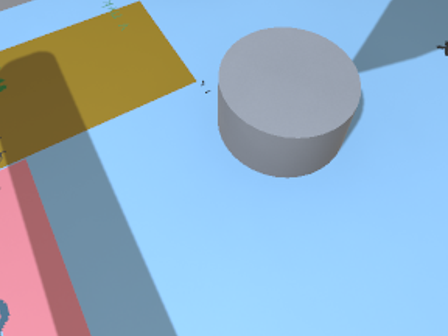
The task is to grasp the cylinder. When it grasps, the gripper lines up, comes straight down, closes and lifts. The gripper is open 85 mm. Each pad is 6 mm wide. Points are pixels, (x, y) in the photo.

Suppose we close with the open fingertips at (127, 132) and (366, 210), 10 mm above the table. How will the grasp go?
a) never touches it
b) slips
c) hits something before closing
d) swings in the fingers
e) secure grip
a
